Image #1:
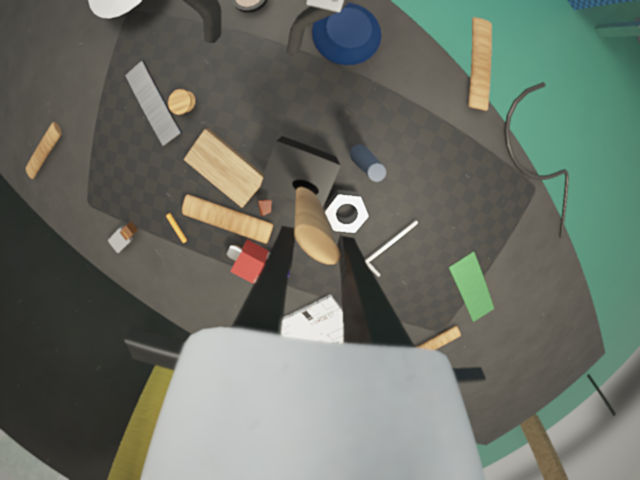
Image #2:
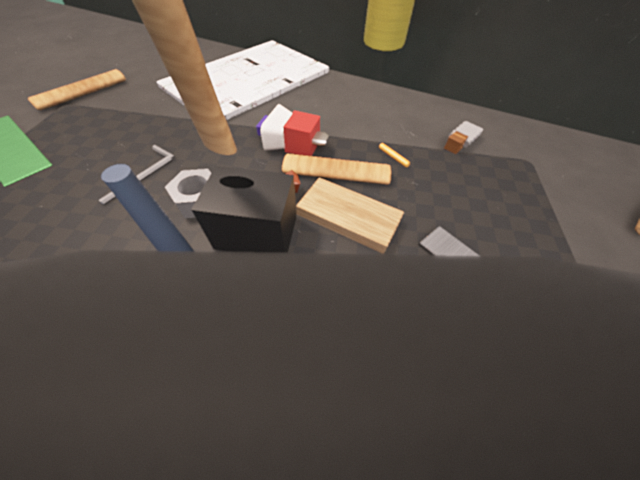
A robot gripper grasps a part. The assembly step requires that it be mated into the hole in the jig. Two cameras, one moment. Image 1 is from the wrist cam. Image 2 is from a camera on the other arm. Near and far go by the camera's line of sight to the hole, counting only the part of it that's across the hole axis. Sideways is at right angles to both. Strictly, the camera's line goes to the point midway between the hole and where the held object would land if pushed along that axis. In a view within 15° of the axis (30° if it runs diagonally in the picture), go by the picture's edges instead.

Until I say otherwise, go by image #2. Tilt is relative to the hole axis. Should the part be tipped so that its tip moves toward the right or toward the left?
Its tip should move toward the left.

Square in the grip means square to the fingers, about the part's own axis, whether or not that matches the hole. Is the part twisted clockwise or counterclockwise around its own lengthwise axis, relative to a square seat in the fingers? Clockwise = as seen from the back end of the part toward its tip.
Clockwise

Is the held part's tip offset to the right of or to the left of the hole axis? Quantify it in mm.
Left, 3.3 mm

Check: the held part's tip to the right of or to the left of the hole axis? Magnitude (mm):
Left, 3.3 mm

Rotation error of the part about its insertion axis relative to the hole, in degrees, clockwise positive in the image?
+21

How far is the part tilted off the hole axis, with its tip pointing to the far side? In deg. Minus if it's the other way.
6

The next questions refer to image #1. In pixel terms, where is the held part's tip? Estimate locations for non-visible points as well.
x=308, y=199

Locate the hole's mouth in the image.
x=305, y=187

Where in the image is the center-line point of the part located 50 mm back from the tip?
x=311, y=214

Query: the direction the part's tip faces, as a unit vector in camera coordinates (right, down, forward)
[-0.07, -0.33, 0.94]

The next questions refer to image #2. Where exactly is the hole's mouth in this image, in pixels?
x=236, y=182

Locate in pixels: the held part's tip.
x=220, y=146

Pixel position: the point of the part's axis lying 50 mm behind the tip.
x=184, y=64

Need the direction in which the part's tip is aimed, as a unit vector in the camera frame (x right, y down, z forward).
[0.00, 0.46, 0.89]

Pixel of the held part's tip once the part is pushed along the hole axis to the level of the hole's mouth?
x=231, y=181

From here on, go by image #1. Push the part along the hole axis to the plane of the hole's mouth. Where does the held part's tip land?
x=309, y=189

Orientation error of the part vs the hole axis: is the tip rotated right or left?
Left

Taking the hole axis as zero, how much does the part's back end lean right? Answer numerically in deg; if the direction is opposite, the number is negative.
3

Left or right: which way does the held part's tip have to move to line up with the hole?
Left

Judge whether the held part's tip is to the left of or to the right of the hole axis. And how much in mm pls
Right, 3.6 mm
